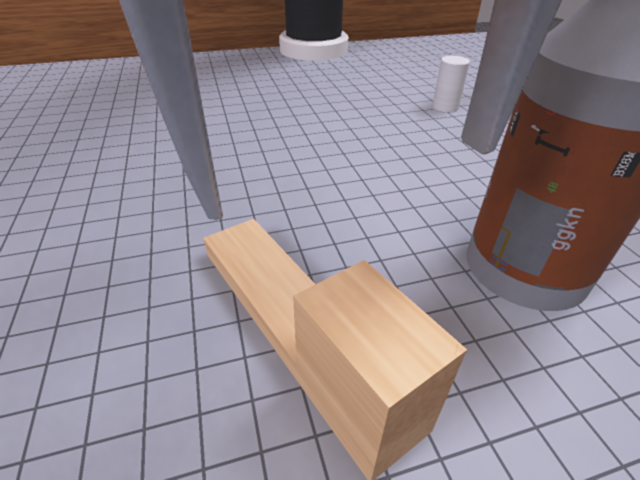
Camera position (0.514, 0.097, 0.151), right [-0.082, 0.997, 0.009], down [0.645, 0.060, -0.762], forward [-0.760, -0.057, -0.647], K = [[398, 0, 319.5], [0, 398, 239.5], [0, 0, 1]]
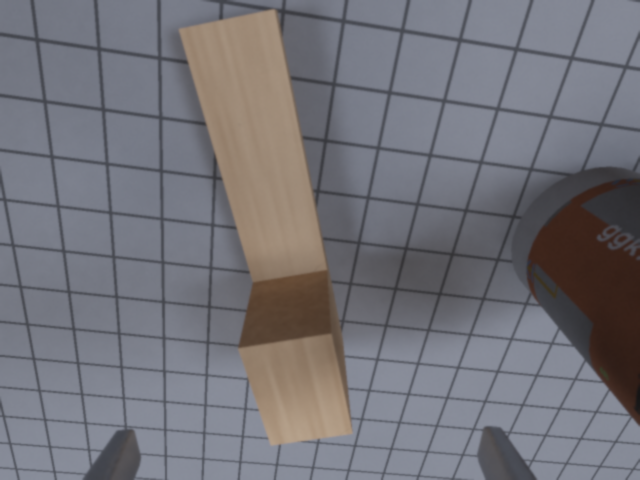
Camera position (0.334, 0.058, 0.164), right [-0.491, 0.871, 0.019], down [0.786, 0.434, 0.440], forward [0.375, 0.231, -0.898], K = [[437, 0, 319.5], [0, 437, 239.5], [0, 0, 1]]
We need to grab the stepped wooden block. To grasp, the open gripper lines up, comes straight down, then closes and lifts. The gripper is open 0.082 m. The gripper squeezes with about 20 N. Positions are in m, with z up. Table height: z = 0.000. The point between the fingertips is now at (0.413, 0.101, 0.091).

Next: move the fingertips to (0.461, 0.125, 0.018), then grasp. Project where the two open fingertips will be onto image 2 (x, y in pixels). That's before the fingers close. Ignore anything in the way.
(212, 386) and (397, 384)

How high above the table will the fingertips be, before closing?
0.018 m

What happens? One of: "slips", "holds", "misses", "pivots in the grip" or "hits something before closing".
slips
